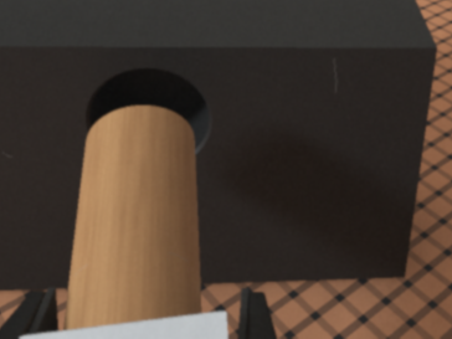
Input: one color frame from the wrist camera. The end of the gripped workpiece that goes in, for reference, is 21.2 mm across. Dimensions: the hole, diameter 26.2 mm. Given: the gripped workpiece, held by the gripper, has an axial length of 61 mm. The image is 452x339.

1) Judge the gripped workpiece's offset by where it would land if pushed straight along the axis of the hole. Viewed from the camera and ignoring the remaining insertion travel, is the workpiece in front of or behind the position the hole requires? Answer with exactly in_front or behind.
in_front
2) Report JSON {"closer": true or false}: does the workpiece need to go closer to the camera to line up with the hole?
{"closer": false}
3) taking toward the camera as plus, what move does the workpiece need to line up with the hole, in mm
-5.4 mm
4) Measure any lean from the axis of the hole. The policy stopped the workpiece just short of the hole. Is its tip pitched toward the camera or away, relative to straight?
Its tip is pitched toward the camera.
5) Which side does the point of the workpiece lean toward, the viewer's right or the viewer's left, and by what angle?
The viewer's left, 7°
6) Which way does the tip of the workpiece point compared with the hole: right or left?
Left
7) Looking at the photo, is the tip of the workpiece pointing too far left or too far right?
It's pointing too far left.
